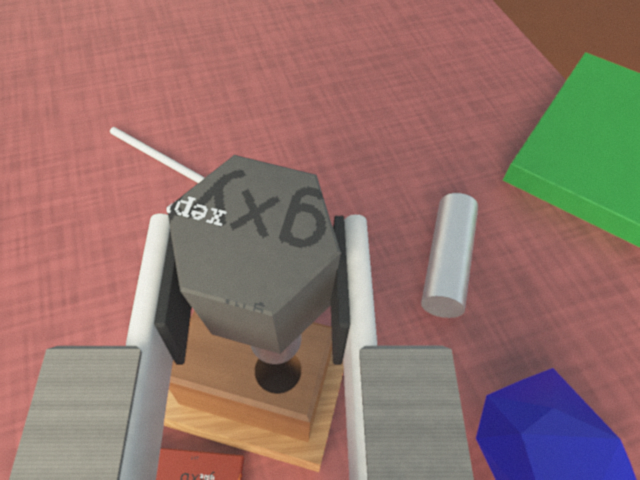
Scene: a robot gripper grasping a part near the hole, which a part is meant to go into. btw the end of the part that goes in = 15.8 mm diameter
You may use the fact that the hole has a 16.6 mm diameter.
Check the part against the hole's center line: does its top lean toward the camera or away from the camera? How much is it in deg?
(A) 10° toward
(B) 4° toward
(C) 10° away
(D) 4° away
A
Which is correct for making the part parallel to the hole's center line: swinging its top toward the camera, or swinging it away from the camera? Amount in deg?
away, 10°
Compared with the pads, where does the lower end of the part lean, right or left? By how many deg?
right, 1°
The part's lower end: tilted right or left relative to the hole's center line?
right
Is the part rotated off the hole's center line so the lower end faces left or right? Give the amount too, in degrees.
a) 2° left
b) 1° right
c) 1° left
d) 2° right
d
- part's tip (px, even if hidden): (275, 338)
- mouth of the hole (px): (278, 370)
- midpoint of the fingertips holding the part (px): (261, 240)
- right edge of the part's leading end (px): (295, 336)
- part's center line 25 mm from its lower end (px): (271, 317)
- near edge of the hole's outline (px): (279, 393)
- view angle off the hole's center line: 20°
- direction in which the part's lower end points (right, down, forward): [-0.01, 0.40, 0.92]
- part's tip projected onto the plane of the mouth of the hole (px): (278, 371)
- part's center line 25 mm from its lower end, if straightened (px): (272, 301)
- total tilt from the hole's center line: 10°
